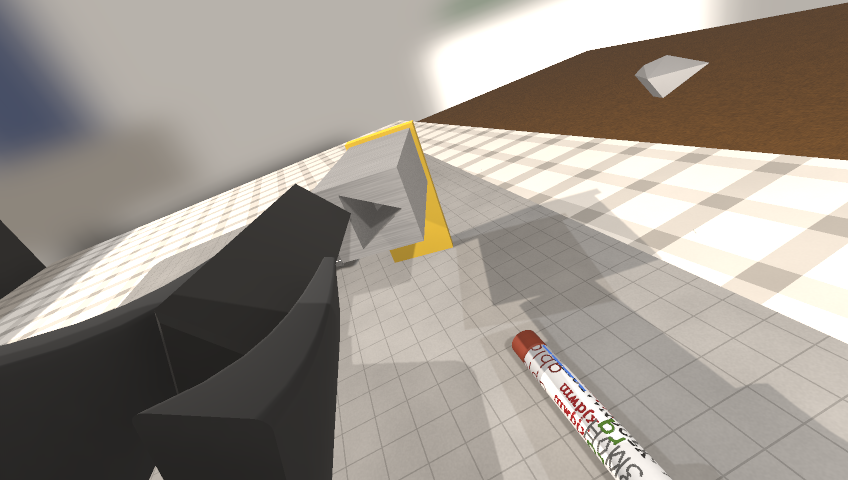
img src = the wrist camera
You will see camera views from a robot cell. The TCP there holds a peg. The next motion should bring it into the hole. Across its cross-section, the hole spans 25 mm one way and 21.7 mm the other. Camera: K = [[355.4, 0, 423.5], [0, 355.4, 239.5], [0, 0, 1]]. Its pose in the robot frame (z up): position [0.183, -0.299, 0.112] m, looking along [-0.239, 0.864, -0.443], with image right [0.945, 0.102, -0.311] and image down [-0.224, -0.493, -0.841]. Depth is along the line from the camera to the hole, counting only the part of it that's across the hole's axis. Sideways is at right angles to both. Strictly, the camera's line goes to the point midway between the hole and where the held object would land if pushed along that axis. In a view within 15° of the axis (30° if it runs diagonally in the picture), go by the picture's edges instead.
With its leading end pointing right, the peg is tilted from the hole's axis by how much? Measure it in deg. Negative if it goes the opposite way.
-3
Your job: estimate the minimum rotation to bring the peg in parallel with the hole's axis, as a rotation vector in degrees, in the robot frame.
[5, 0, -9]
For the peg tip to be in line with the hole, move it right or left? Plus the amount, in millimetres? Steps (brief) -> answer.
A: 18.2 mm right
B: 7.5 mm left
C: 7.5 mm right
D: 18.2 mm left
Leading end at (316, 212), hole at (367, 218)
Gap along the axis ≈ 2.9 mm
Pushed straight in, it lands at (318, 209)
Its miss has a component of 47.4 px left
Scale that way ≈ 2.6 px/mm
Offset = 47.4 / 2.6 = 18.2 mm
Answer: A
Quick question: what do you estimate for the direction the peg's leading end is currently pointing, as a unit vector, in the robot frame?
[-0.24, 0.97, -0.08]
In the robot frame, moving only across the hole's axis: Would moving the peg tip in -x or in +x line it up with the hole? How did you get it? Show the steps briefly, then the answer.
Move right ≈ 18.2 mm, along [0.64, 0.05, -0.76]
Move away from the camera ≈ -7.0 mm, along [-0.76, -0.06, -0.65]
x: 18.2 × 0.64 + -7.0 × -0.76 = 17.0 mm
Answer: +x
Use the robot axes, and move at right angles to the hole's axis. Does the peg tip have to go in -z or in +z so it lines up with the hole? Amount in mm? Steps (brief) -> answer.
Move right ≈ 18.2 mm, along [0.64, 0.05, -0.76]
Move away from the camera ≈ -7.0 mm, along [-0.76, -0.06, -0.65]
z: 18.2 × -0.76 + -7.0 × -0.65 = -9.3 mm
Answer: -z, 9.3 mm
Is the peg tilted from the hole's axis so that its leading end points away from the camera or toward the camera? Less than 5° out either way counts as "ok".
away
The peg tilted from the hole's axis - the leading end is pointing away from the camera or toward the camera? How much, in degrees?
away, 10°
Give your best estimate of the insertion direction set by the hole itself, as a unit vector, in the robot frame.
[-0.08, 1.00, 0.00]
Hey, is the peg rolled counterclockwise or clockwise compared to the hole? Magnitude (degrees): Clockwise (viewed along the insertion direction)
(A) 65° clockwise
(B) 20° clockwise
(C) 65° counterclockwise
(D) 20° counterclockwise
B
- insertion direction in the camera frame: [0.03, -0.47, 0.88]
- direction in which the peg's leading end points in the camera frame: [-0.10, -0.36, 0.93]
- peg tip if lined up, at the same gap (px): (366, 221)
